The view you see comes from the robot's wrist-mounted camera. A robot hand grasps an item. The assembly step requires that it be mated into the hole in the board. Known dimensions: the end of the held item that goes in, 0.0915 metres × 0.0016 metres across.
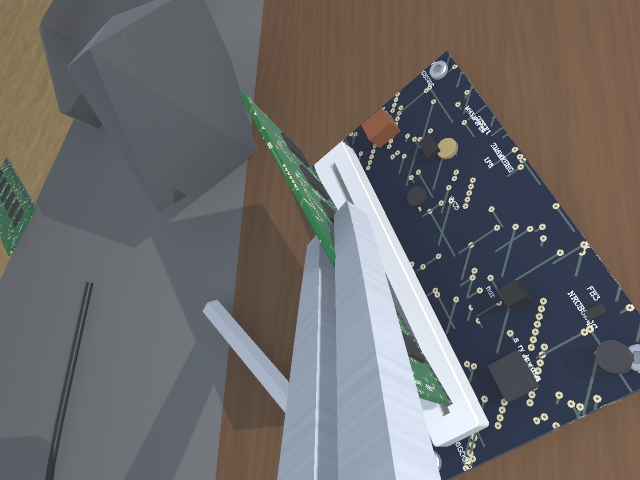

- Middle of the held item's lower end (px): (367, 264)
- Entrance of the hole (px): (380, 270)
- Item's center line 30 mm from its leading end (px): (326, 229)
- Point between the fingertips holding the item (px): (336, 225)
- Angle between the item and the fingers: 59.4°
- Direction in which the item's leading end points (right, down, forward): [0.42, 0.33, 0.85]
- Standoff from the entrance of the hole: 7.5 mm
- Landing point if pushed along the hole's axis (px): (380, 270)
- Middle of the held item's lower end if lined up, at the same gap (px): (367, 265)
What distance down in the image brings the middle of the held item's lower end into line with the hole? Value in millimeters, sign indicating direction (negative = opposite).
0.1
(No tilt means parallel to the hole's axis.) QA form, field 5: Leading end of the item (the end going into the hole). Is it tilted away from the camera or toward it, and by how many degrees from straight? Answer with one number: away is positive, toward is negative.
11.0°
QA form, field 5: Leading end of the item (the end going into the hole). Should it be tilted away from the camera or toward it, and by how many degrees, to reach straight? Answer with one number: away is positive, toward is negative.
-11.0°
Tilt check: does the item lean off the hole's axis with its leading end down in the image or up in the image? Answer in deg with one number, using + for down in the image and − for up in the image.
7.7
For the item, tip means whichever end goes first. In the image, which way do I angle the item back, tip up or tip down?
Tip up
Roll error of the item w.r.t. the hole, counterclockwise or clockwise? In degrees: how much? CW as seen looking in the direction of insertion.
Counterclockwise, 4.9°
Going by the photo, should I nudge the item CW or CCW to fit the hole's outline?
Nudge it 4.9° CW.
